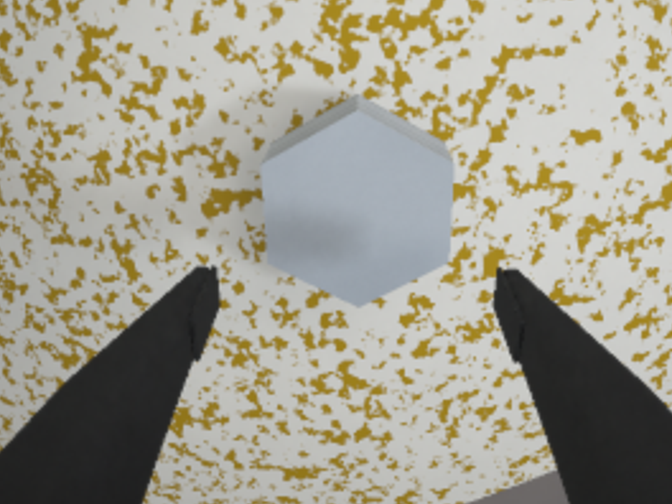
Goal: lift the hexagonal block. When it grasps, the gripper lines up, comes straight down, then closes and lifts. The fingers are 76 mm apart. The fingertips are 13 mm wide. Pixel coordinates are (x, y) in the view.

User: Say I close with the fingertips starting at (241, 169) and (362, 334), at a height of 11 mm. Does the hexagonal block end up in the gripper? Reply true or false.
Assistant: false
